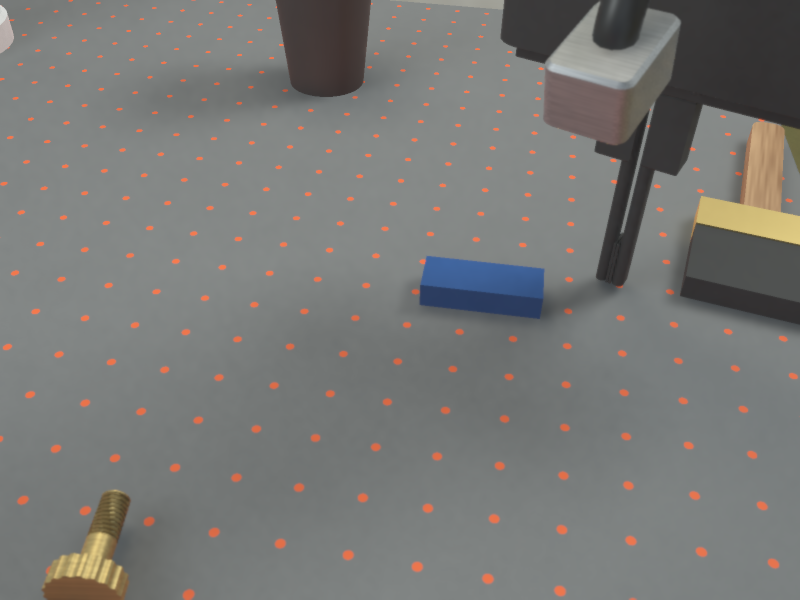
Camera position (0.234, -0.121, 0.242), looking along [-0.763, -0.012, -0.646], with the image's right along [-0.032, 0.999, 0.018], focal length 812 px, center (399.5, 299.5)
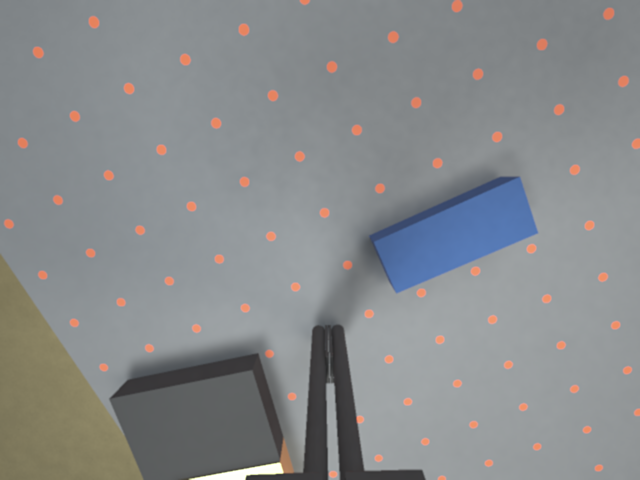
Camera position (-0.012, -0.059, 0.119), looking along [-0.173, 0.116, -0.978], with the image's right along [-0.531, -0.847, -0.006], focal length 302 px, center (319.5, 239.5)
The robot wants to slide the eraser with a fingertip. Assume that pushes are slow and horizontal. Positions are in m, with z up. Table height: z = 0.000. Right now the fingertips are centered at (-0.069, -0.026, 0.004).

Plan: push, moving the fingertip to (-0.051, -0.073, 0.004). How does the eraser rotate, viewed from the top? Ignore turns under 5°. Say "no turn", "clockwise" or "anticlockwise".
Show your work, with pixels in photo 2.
The push goes from (328, 336) to (406, 242).
In photo 2, it goes mostly up.
The center of mass is at (448, 234).
The push's line passes left of the center of mass.
Pushing up, left of the center of mass, turns it clockwise.
Answer: clockwise

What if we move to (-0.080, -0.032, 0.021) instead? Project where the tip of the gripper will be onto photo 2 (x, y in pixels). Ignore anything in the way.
(357, 376)

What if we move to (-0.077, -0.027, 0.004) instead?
(340, 351)

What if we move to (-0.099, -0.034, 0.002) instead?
(379, 379)
